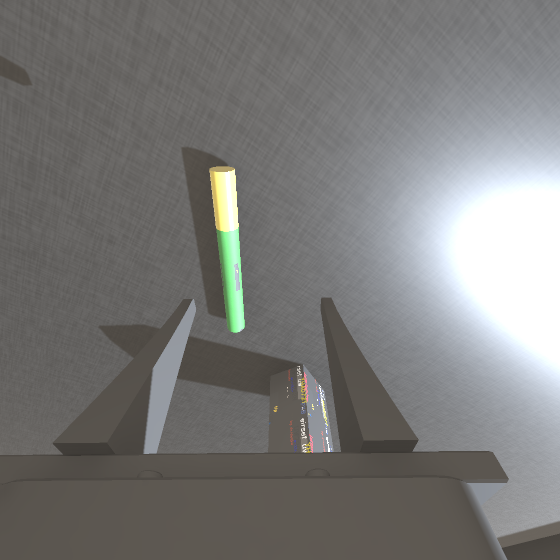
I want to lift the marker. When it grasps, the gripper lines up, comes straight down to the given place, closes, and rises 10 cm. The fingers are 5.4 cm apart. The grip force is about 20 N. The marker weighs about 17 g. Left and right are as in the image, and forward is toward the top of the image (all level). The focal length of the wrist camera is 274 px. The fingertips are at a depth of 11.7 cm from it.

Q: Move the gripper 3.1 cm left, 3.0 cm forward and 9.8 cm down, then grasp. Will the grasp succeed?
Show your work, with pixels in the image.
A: Open fingertips: [177, 174] and [259, 173]
Their height above the table: 0.6 cm
Way in: clear.
The fingers overlap it by 1.0 cm from their tips.
Width at the pads: 1.5 cm
Once gripped, the pads press on it head-on.
Weight: about 17 g
Center of mass: [230, 261], 6.7 cm horizontally from the middle of where it's gripped
The pads can hold that.
Answer: Yes.

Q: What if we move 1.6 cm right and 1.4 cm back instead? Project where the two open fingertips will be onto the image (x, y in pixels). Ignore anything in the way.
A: [235, 328] and [353, 327]

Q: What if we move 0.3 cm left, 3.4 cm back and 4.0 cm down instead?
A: [216, 305] and [303, 304]

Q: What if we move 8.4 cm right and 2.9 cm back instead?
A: [377, 349] and [487, 348]

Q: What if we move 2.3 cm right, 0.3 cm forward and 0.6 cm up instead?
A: [247, 308] and [380, 307]
